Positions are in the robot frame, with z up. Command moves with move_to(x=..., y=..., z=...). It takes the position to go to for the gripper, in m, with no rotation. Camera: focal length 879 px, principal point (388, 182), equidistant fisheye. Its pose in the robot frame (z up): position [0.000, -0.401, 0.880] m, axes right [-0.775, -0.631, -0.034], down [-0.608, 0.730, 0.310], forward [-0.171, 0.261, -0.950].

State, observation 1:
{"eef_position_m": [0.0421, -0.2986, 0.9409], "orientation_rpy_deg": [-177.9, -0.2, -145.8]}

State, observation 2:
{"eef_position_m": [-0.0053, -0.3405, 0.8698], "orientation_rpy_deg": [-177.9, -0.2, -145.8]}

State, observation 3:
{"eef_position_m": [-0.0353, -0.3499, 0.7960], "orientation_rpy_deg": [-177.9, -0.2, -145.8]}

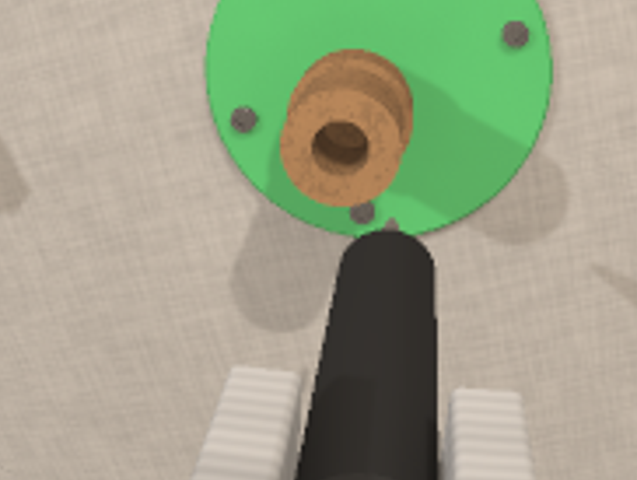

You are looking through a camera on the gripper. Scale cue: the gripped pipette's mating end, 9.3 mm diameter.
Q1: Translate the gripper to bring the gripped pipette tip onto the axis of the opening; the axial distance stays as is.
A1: move_to(x=-0.0196, y=-0.3528, z=0.7960)

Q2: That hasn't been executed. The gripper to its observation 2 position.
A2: move_to(x=-0.0053, y=-0.3405, z=0.8698)

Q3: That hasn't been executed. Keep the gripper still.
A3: move_to(x=-0.0353, y=-0.3499, z=0.7960)
